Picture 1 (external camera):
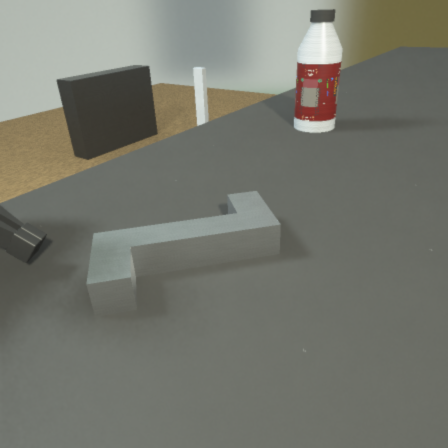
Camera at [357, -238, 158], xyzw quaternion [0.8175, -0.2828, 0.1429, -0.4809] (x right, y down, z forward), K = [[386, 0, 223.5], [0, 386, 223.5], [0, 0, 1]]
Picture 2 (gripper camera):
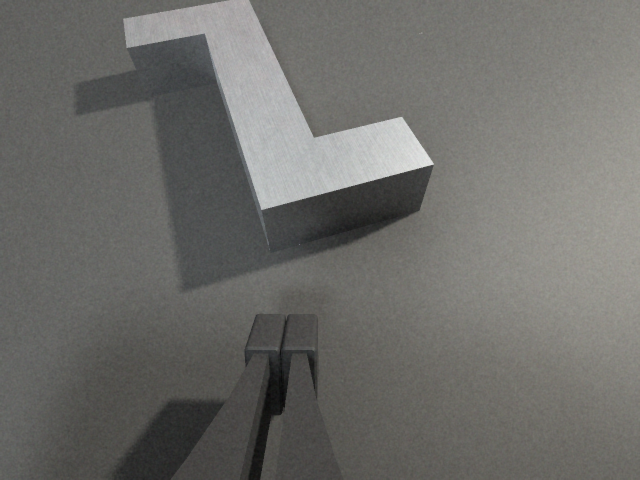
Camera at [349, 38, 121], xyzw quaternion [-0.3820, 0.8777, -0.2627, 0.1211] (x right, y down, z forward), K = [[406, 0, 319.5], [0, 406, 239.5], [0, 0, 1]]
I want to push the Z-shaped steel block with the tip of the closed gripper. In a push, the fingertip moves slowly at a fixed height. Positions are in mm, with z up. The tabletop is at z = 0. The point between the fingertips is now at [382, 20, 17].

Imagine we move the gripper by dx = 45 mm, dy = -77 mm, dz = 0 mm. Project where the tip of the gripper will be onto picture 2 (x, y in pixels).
[366, 125]

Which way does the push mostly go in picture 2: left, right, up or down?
up

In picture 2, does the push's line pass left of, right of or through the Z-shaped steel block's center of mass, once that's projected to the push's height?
Right of it

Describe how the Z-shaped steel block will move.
It slides, and turns counterclockwise by about 20° (seen from above).

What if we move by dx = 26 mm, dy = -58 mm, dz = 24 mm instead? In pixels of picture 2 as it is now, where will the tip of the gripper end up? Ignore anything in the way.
[374, 120]
